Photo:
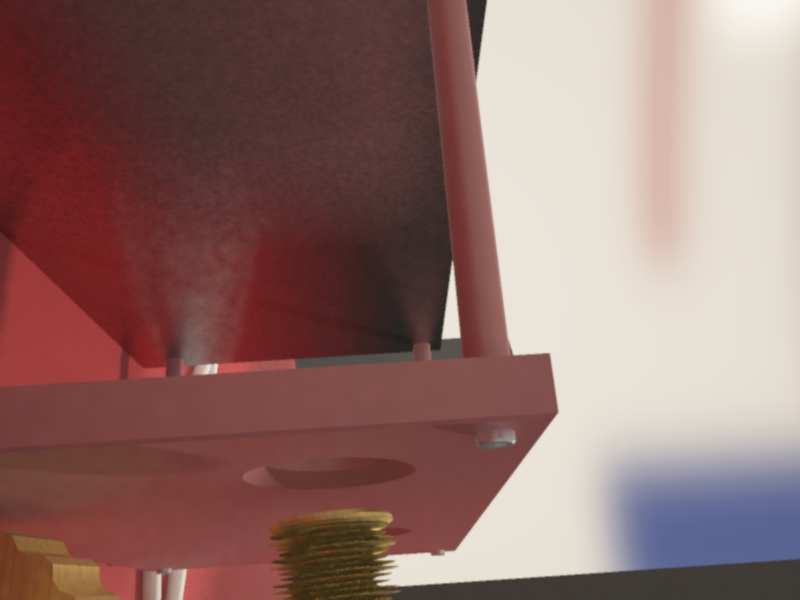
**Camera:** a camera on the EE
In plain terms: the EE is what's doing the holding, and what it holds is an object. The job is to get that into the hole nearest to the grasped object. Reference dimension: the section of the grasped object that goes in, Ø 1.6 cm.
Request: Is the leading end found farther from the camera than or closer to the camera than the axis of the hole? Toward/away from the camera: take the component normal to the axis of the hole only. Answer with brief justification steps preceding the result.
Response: Leading end at (330, 518), hole at (330, 474)
Gap along the axis ≈ 4.4 mm
Pushed straight in, it lands at (329, 483)
Its miss has a component of 8.4 px farther from the camera
Scale that way ≈ 1.39 px/mm
Offset = 8.4 / 1.39 = 6.0 mm
Answer: farther

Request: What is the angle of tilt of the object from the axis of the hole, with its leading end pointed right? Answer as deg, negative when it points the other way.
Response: -3

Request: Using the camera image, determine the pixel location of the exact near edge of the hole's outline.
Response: (329, 461)

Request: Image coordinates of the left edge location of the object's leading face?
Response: (273, 525)

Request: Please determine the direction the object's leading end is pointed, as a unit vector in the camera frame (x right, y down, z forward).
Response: [-0.12, -0.92, 0.38]

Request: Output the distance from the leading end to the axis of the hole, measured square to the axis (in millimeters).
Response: 6.0 mm
